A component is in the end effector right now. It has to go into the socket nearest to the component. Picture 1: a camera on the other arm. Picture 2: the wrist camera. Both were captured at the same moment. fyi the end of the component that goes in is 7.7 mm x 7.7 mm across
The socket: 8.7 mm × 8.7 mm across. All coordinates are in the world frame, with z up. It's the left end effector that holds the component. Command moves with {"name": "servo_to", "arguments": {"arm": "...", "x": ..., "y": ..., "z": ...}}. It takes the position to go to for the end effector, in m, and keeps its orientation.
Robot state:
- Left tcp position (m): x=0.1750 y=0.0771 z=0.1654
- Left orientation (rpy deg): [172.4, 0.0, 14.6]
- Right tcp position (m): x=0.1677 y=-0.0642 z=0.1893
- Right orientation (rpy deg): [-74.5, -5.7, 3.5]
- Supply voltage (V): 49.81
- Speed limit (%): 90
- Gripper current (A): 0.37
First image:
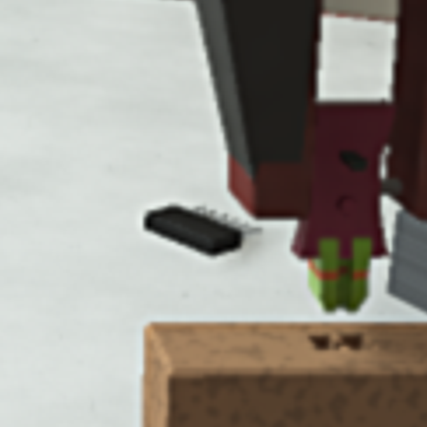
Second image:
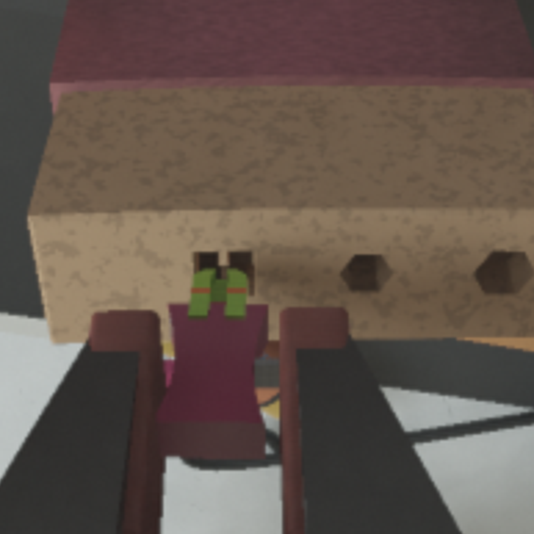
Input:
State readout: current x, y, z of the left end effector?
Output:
x=0.1750 y=0.0771 z=0.1654
